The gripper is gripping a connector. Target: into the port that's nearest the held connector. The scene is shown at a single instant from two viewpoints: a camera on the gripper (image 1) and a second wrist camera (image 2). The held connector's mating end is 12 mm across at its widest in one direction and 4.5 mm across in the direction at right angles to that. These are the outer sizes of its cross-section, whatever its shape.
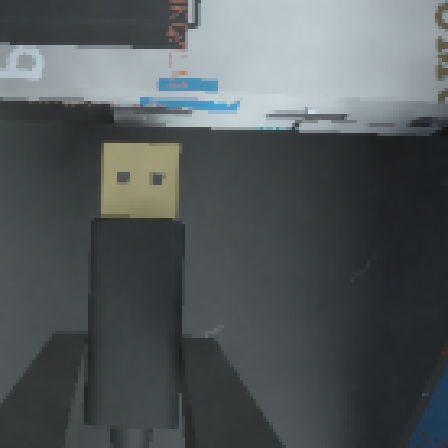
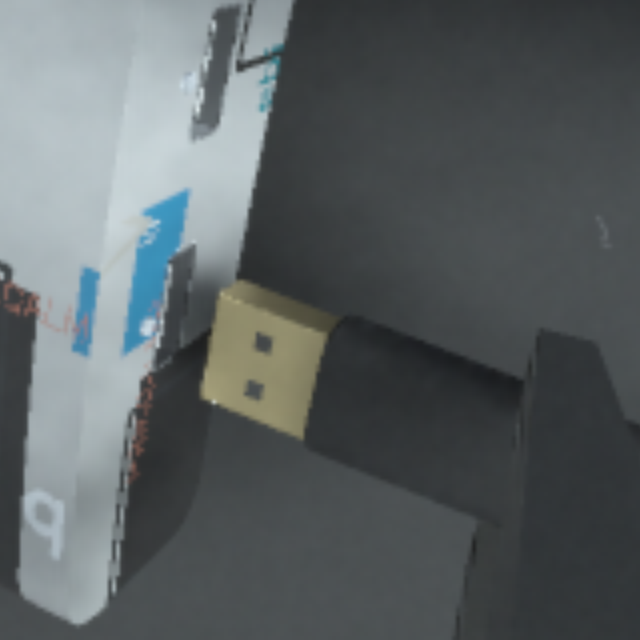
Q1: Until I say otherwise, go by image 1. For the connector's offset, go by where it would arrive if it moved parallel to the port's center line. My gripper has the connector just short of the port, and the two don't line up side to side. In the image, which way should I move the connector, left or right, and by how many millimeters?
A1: Right, 1.5 mm
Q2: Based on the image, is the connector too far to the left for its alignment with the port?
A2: Yes
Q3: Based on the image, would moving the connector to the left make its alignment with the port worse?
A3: Yes
